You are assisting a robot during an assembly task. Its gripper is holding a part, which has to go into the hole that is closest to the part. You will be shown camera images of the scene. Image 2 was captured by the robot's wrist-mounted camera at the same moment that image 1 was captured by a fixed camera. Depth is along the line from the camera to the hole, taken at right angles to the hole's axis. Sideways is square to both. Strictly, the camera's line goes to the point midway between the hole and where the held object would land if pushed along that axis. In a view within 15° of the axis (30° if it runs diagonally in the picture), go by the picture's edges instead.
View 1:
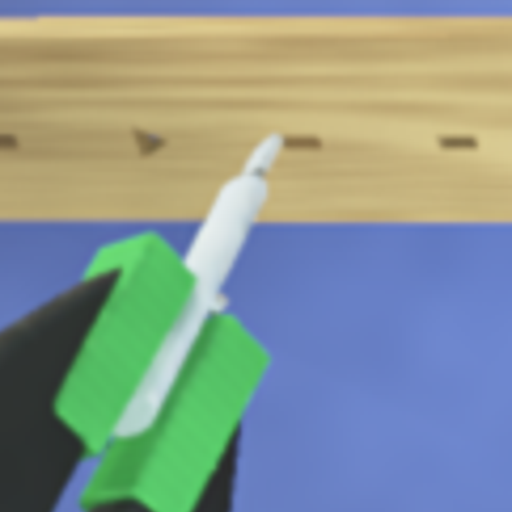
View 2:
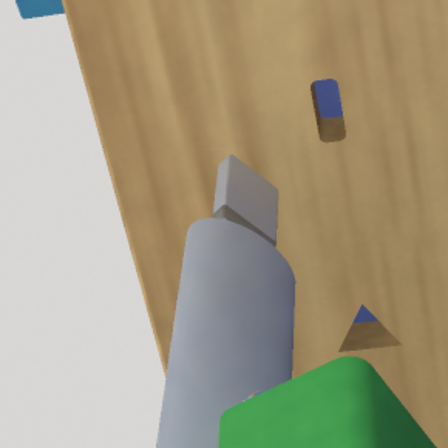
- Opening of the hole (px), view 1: (301, 142)
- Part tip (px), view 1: (269, 144)
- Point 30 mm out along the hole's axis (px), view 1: (229, 287)
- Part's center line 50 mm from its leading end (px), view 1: (138, 400)
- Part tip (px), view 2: (249, 177)
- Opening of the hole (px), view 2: (328, 111)
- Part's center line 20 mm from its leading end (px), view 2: (234, 347)
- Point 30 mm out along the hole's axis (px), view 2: (327, 354)
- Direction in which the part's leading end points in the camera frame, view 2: [0.04, -0.56, 0.83]
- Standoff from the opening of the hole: 7.9 mm
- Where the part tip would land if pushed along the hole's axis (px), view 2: (253, 123)
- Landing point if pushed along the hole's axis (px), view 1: (287, 108)

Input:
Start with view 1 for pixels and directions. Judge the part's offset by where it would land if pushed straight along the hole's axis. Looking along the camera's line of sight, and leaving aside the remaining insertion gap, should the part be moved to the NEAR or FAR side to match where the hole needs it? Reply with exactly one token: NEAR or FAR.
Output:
FAR

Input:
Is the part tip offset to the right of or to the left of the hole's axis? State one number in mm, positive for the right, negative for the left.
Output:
-3.6

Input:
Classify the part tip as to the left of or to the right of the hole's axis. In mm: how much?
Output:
Left, 3.6 mm

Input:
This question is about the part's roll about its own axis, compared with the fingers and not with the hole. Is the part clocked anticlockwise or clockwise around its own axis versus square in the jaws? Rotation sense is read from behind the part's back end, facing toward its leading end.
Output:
Anticlockwise

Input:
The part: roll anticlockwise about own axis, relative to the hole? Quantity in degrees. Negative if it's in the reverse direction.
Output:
38.8

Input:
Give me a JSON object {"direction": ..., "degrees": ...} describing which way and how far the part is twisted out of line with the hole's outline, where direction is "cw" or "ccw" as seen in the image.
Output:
{"direction": "ccw", "degrees": 38.8}
